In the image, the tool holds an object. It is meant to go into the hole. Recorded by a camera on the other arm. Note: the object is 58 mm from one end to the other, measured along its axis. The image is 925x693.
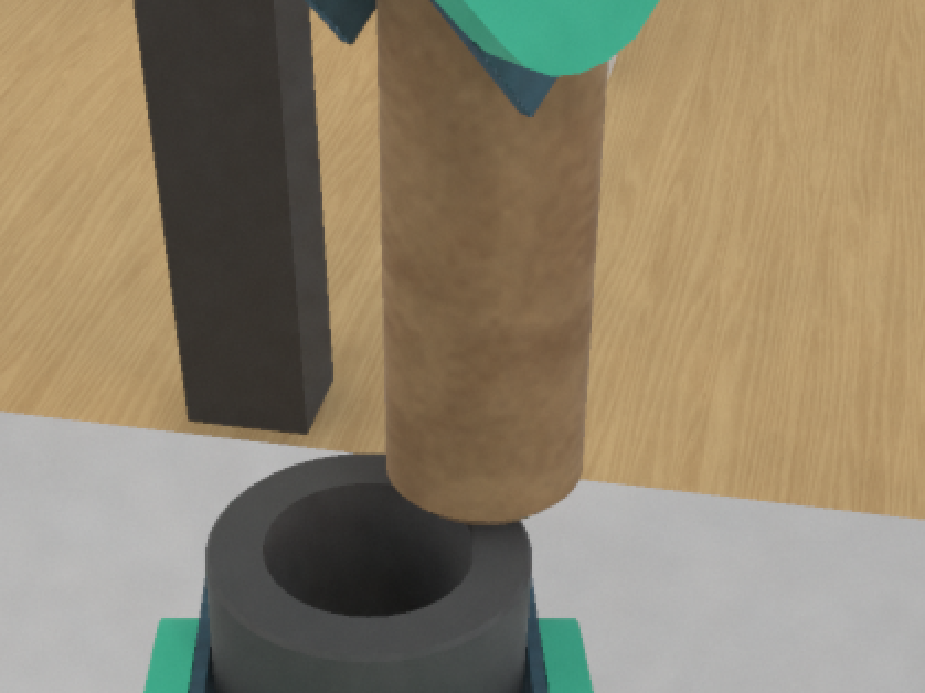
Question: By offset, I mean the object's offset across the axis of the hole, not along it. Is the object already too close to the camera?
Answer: No
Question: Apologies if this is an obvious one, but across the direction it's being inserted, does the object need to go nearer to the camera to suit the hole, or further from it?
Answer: nearer
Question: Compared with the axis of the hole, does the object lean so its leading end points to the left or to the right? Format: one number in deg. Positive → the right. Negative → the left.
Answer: 1
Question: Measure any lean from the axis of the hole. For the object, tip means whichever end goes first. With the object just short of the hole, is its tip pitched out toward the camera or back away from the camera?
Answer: Out toward the camera
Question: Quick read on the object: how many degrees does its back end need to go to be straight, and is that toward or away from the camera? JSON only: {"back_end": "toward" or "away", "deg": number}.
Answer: {"back_end": "toward", "deg": 2}
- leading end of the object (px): (483, 478)
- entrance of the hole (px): (368, 547)
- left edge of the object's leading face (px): (406, 478)
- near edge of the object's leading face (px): (484, 525)
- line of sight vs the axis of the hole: 51 degrees
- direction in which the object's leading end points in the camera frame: [0.02, 0.77, 0.63]
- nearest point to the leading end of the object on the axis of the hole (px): (368, 543)
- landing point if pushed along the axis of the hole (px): (483, 482)
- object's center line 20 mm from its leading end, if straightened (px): (494, 266)
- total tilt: 2 degrees
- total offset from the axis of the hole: 12.7 mm
